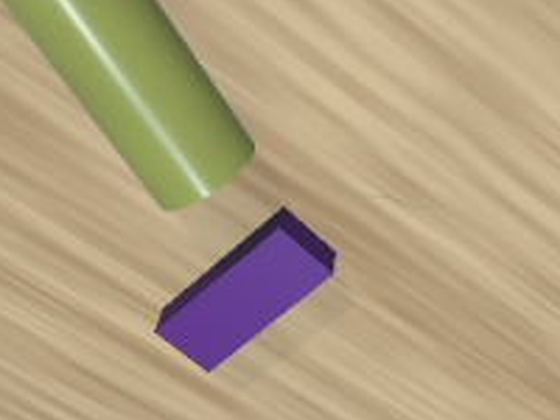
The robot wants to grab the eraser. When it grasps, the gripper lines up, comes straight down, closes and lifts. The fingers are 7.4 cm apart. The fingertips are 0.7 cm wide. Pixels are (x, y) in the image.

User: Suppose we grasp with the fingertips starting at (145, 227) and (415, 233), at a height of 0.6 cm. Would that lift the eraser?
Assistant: No.
